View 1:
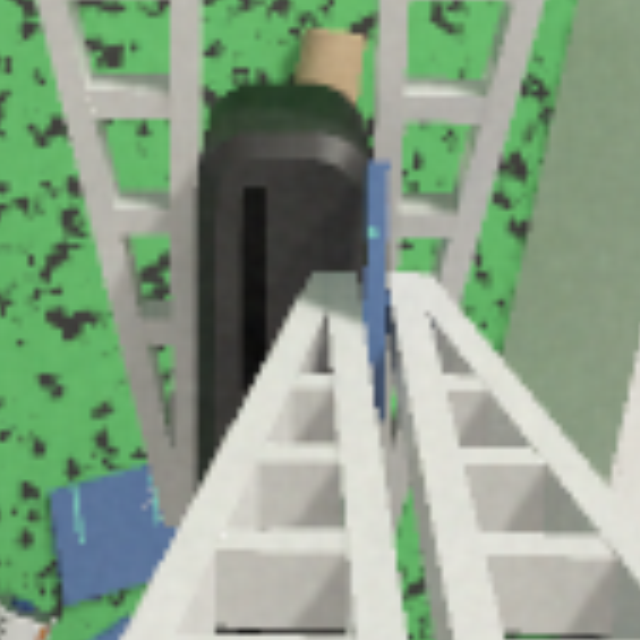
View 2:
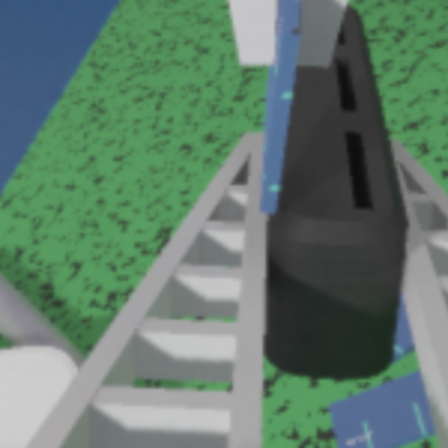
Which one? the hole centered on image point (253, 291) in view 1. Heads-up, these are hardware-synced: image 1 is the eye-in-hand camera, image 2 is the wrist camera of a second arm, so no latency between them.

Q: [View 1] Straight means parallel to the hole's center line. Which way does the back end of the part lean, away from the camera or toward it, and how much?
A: Toward the camera, 18 degrees.

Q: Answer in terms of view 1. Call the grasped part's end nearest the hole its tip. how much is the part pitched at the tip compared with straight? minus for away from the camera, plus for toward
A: -18°

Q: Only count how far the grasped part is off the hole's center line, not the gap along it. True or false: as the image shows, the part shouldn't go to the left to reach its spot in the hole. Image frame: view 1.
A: False

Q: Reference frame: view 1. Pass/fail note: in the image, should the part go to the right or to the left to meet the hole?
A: To the left

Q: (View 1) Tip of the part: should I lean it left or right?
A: Left.

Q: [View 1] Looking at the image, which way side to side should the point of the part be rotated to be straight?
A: Left

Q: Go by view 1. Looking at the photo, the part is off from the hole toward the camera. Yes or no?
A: Yes

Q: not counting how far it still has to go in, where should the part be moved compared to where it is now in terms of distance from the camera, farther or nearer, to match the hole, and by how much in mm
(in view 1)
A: farther, 3 mm
